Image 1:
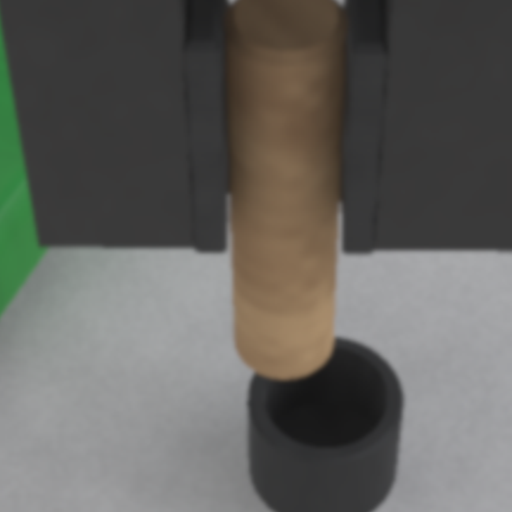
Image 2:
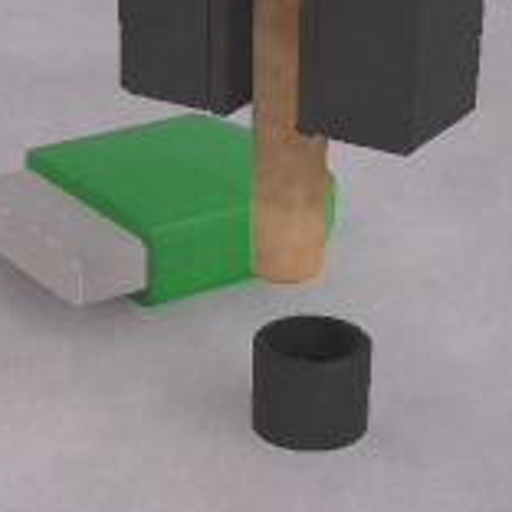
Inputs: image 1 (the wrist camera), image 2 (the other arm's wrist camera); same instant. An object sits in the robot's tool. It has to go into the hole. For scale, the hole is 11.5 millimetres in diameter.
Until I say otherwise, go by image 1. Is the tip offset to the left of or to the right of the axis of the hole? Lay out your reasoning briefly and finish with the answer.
Tip at [283, 343], hole at [325, 395]
Gap along the axis ≈ 8.1 mm
Pushed straight in, it lands at [283, 396]
Its miss has a component of 42.3 px left
Scale that way ≈ 10.92 px/mm
Offset = 42.3 / 10.92 = 3.9 mm
=> left
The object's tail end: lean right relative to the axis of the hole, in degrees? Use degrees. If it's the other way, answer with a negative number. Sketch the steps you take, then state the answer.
Tip at [283, 343]
30 mm back along its center line: [285, 100]
If it were straight, that would be at [285, 100]
The difference has a component of 0.0 px right
At about 13.58 px/mm, that's 0.0 / 13.58 = 0.0 mm
Its tail end leans asin(0.0 / 30) = 0° that way
=> 0
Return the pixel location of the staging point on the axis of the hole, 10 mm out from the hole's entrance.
[328, 330]
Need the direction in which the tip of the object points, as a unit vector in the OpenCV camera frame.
[-0.05, 0.61, 0.79]
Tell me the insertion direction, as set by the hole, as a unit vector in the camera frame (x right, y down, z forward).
[-0.05, 0.61, 0.79]
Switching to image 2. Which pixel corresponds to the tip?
[285, 270]
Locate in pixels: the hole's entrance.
[312, 339]
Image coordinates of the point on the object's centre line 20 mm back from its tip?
[290, 108]
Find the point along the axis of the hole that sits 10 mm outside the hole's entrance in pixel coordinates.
[315, 263]
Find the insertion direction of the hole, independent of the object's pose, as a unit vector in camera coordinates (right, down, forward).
[-0.03, 0.83, 0.55]
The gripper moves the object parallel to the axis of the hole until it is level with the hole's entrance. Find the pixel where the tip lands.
[284, 332]
